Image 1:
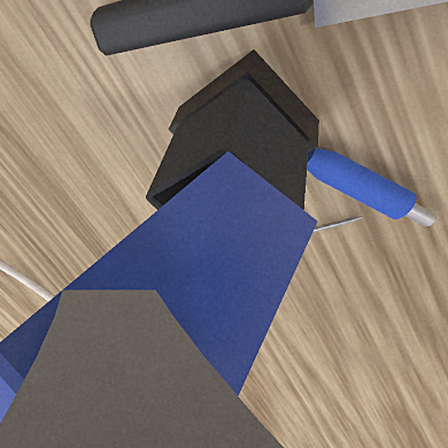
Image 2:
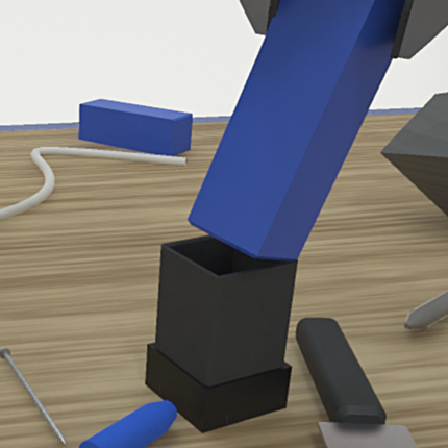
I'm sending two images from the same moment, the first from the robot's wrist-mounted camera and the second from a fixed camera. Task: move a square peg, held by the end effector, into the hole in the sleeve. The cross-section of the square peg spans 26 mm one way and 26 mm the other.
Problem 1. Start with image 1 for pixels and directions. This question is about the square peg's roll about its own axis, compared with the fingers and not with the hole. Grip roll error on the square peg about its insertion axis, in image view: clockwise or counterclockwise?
clockwise
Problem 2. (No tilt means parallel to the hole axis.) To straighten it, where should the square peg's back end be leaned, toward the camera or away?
It should be leaned away from the camera.
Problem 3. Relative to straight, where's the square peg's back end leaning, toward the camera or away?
It's leaning toward the camera.
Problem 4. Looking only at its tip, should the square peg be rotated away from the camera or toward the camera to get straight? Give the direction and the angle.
Toward the camera, 16°
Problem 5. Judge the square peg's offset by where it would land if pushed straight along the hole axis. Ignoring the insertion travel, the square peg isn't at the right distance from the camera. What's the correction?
Move it farther from the camera.
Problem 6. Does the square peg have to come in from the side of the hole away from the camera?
No
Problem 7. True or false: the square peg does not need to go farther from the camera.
False
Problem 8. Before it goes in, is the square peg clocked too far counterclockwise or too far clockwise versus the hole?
counterclockwise
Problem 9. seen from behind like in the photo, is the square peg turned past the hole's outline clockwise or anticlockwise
anticlockwise
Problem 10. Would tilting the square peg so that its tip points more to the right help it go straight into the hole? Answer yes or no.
no
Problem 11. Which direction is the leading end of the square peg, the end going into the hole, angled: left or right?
right
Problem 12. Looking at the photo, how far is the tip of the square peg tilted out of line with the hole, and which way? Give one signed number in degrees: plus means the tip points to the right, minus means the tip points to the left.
13°
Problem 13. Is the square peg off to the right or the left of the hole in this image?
The right
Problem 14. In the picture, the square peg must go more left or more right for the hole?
More left
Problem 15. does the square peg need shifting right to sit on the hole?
no
